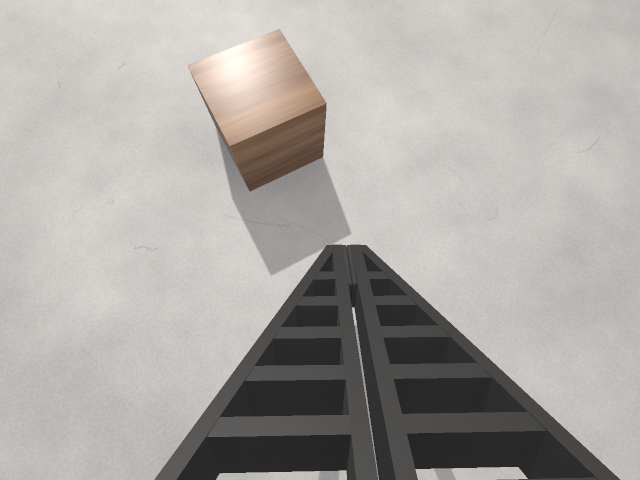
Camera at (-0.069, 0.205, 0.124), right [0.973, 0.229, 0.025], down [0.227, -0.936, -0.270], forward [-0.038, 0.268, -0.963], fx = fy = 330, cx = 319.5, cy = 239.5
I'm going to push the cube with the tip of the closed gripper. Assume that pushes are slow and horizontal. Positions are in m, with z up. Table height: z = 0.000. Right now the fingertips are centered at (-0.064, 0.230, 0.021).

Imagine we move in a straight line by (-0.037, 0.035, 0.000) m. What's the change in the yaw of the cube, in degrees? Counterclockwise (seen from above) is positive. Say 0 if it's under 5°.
-17

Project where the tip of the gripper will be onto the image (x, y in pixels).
(263, 139)

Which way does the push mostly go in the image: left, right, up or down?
up

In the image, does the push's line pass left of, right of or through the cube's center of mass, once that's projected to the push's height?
Left of it

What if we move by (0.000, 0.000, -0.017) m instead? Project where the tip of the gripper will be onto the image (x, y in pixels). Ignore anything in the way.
(340, 266)

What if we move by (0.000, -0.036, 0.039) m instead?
(325, 399)

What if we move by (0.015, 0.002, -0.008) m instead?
(386, 267)
